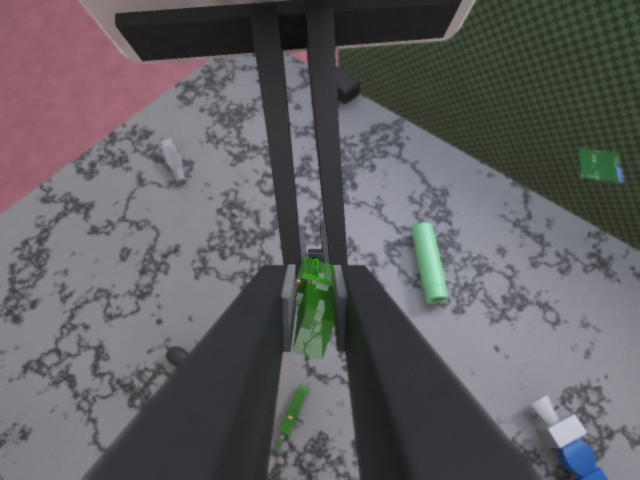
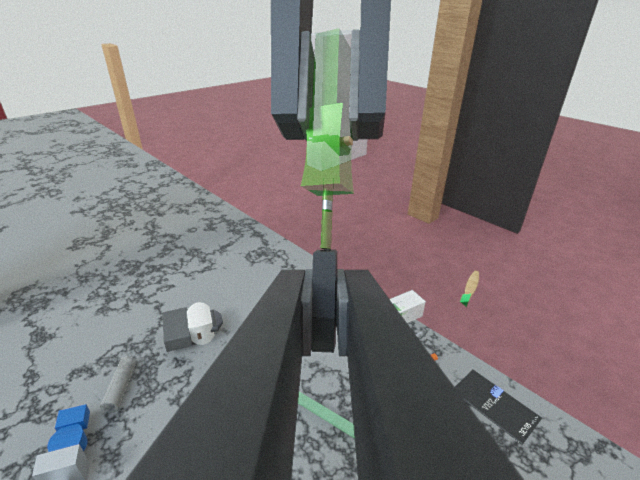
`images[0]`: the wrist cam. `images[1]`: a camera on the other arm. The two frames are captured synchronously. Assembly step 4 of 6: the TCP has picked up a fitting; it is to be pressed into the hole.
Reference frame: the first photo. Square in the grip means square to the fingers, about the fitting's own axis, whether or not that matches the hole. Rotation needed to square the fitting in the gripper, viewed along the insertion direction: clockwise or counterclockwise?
Counterclockwise

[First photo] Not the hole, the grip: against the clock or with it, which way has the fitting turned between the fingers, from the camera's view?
with

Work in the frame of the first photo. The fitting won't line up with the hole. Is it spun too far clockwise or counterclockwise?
It's spun 17° too far clockwise.

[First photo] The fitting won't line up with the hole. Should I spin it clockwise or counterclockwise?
Spin it 17° counterclockwise.

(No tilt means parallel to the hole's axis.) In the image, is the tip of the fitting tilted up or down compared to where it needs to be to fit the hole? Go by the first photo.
up

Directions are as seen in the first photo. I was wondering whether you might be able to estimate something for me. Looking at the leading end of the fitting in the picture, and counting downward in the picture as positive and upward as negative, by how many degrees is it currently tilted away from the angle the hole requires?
-12°

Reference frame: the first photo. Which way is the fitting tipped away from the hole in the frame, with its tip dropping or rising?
rising
